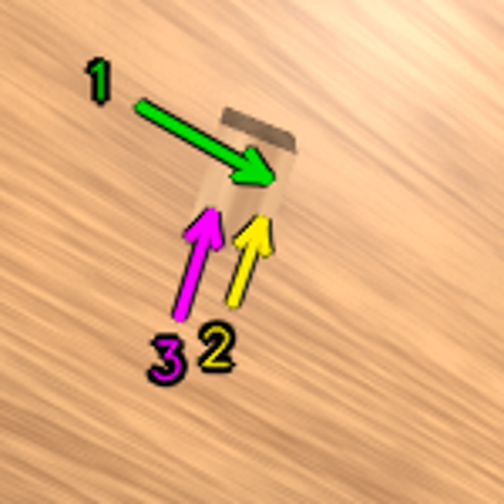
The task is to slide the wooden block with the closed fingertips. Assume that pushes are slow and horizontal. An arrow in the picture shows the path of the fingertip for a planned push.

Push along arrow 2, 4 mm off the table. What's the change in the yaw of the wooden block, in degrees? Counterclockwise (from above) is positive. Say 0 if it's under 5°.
19

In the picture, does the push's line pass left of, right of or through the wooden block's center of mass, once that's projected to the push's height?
Right of it

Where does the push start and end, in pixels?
From [232, 302] to [261, 221]
